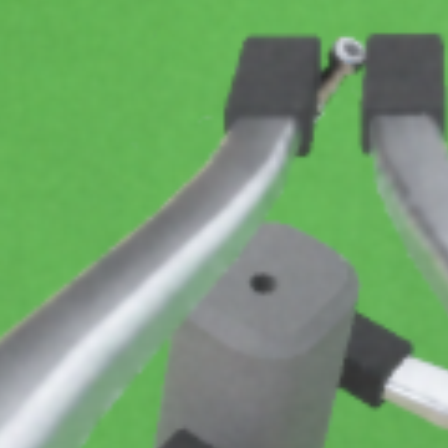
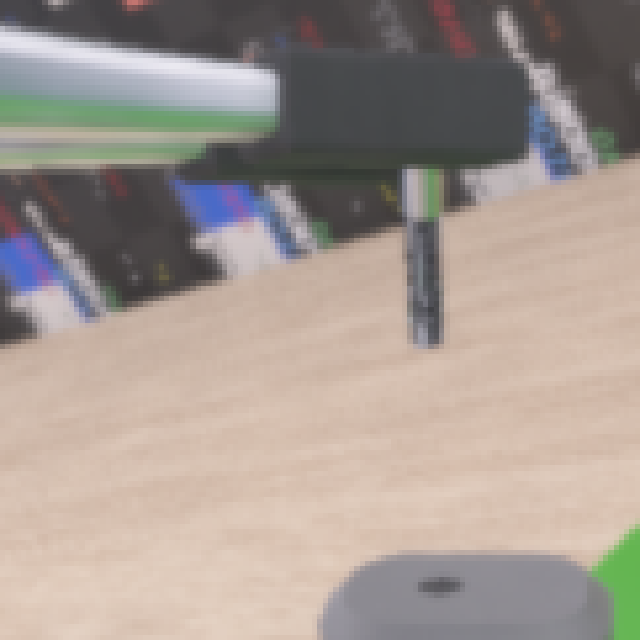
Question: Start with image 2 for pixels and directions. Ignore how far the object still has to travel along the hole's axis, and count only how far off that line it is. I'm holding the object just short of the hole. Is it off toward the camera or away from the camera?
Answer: It's off away from the camera.

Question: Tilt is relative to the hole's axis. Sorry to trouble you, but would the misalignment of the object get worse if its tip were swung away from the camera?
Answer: Yes

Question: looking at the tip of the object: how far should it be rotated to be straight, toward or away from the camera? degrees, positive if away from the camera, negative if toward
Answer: -20°
